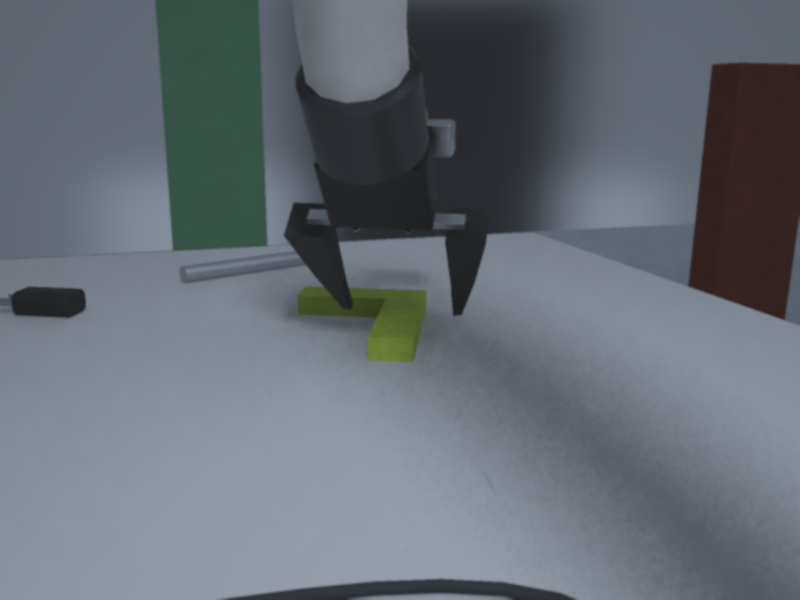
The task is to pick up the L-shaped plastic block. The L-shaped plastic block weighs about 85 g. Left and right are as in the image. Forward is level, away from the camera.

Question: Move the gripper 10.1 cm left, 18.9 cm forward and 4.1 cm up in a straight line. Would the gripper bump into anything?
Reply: No.
